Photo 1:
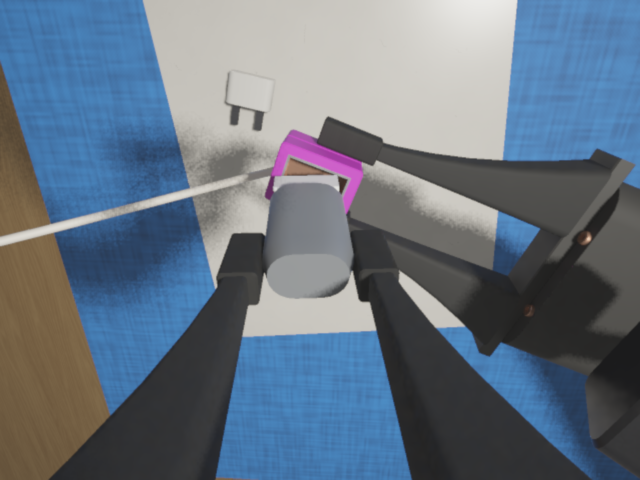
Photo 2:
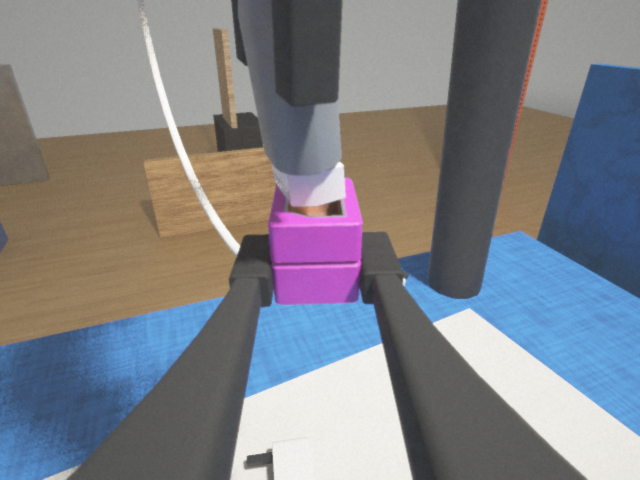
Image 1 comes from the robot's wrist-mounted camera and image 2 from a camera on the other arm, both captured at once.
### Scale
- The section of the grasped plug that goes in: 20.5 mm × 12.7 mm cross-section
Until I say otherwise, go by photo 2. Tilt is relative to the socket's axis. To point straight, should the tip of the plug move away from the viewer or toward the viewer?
toward
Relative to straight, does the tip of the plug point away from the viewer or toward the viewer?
away
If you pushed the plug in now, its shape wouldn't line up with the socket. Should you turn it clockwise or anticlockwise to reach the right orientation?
Turn it clockwise.
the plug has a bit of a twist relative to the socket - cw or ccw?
ccw
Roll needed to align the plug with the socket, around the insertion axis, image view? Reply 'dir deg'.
cw 20
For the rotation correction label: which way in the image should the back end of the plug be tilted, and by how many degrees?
Right, 5°
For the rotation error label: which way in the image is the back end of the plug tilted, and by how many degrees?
Left, 5°
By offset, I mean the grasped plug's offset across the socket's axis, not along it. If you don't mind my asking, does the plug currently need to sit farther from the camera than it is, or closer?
closer
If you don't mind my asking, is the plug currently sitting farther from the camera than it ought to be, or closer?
farther
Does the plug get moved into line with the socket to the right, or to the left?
right
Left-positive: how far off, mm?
2.1 mm
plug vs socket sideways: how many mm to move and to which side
2.1 mm, right
